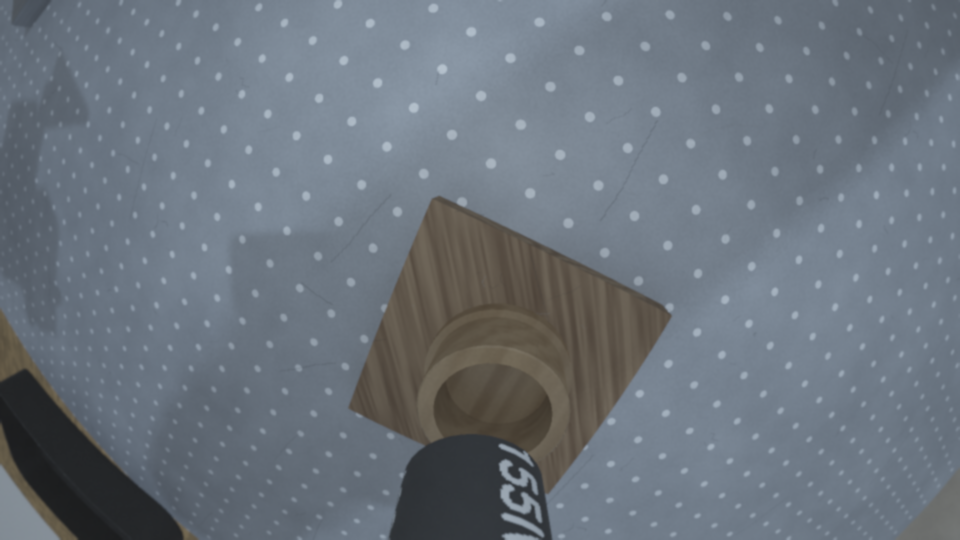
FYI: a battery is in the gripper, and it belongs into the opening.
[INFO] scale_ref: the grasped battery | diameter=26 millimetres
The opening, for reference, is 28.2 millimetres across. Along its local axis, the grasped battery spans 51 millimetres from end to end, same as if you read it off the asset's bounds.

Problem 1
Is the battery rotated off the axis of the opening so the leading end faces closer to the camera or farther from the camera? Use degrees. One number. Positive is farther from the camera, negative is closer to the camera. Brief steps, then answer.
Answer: If it were straight, the battery would be seen about 44° from end-on
It's seen about 43° from end-on
Its tail end leans 44 - 43 = 1° closer to the camera, so its leading end points farther from the camera
Answer: 1

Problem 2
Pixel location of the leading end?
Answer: [472, 487]

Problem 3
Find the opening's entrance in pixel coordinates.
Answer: [492, 415]

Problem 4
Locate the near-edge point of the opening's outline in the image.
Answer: [500, 364]

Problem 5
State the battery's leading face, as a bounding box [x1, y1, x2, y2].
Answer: [403, 432, 542, 530]

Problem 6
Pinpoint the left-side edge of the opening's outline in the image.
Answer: [433, 406]

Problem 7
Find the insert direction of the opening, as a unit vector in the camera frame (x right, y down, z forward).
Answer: [0.10, -0.25, 0.96]

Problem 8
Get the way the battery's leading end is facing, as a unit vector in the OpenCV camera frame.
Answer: [0.01, -0.24, 0.97]

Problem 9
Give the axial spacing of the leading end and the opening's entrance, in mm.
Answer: 24.9 mm

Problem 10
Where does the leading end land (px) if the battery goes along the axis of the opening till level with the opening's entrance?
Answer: [485, 415]
